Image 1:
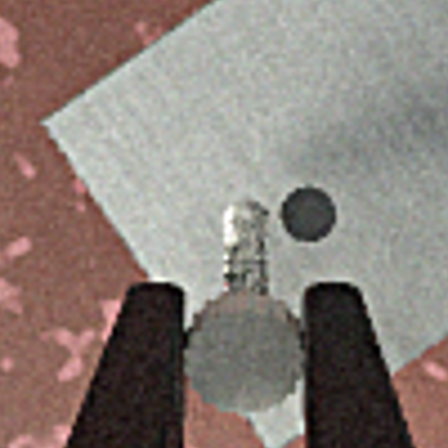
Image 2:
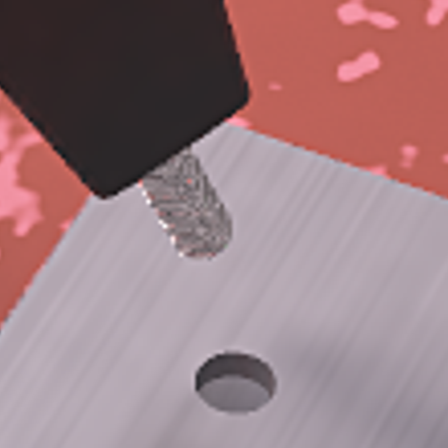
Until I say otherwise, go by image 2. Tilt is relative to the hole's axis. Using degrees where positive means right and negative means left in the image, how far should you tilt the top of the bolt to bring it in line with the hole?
17°
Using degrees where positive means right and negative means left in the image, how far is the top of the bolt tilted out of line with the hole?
-17°
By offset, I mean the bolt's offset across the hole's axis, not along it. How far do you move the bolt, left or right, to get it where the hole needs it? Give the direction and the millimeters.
2.7 mm right
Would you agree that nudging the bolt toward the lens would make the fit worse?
No
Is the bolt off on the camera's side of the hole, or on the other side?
the other side
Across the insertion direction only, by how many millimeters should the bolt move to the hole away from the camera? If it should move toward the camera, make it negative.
-4.1 mm
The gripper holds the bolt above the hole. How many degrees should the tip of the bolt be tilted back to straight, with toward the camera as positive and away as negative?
+17°
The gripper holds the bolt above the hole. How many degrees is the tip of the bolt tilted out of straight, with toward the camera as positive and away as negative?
-17°
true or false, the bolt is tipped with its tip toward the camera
false
